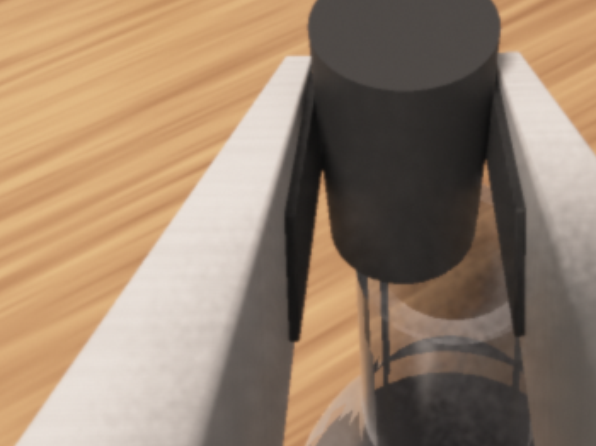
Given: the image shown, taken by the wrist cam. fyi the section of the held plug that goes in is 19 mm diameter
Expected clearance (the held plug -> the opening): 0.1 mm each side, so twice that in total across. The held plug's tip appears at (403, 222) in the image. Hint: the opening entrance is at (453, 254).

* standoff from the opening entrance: 13.2 mm
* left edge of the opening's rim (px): (379, 254)
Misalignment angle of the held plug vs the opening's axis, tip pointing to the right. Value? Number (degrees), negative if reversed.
-1
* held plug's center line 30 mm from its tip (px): (404, 30)
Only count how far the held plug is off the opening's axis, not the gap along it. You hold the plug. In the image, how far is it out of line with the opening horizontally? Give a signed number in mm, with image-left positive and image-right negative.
+6.3 mm
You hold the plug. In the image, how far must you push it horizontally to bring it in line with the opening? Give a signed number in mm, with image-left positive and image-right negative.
-6.3 mm
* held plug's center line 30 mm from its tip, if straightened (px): (399, 30)
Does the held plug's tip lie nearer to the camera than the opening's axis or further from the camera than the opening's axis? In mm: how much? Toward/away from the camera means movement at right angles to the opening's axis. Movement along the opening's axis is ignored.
nearer, 5.8 mm
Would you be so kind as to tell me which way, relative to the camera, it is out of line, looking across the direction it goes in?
Toward the camera
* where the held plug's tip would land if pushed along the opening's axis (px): (404, 293)
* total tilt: 1°
